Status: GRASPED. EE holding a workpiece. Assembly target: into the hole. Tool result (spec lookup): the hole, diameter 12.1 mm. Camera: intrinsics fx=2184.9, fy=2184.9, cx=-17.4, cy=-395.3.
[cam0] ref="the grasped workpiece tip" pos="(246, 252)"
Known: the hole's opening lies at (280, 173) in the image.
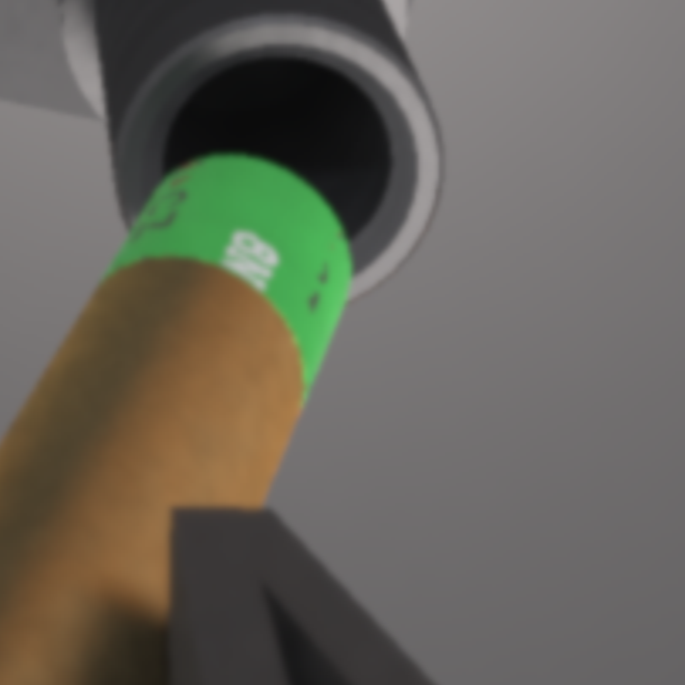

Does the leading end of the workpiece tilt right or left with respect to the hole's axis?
right
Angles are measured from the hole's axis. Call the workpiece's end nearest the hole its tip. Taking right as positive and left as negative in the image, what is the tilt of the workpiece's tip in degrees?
20.1°
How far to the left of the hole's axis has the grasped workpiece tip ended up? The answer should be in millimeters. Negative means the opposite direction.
2.7
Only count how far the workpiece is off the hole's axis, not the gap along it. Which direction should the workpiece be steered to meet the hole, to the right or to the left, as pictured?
It should be steered to the right.
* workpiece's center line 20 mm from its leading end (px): (127, 485)
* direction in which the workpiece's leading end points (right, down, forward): [0.35, -0.21, 0.91]
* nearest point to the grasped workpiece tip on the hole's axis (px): (297, 233)
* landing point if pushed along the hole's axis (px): (231, 191)
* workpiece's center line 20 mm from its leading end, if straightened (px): (304, 500)
